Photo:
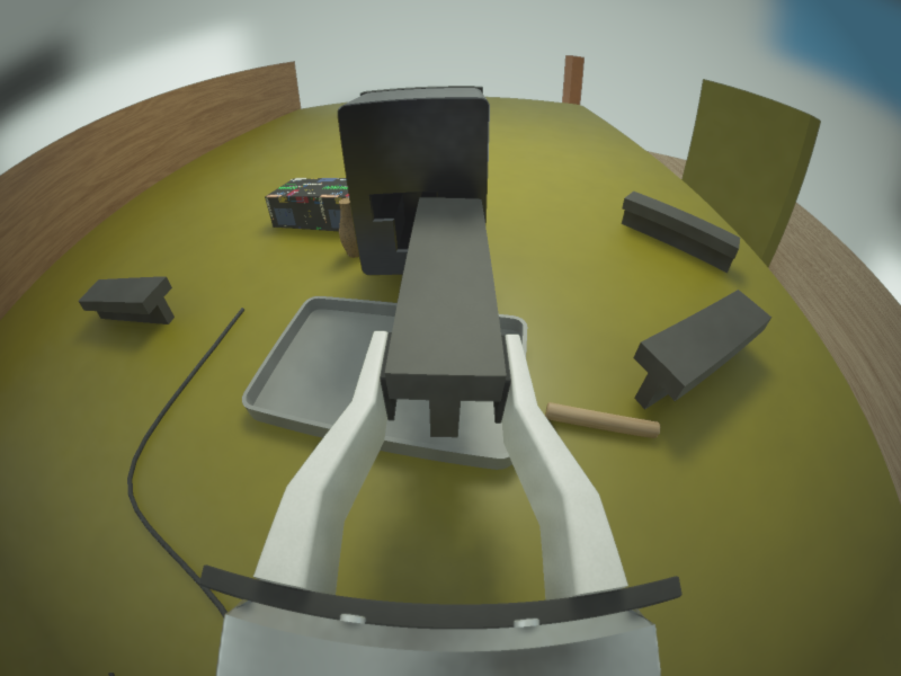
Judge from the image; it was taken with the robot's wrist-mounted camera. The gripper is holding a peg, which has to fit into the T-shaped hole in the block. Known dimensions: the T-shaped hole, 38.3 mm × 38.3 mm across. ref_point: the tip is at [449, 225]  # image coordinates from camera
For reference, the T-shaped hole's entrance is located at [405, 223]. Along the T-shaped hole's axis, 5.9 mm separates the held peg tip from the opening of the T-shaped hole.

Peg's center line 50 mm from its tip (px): [448, 272]
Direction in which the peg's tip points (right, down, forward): [0.01, -0.69, 0.72]
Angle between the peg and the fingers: 0°
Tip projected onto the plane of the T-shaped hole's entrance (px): [449, 220]
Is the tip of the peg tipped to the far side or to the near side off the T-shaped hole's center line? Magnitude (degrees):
0°
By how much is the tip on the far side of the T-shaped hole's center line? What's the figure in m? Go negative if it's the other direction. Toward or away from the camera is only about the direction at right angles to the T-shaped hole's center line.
-0.0056
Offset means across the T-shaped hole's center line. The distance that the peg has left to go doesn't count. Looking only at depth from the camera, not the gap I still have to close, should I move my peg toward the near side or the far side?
Toward the far side.
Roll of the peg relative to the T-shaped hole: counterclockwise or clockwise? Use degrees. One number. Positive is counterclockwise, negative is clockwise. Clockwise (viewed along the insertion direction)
-2
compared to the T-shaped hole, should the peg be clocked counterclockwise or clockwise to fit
counterclockwise
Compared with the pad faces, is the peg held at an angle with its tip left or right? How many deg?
0°
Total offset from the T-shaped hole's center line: 0.0267 m
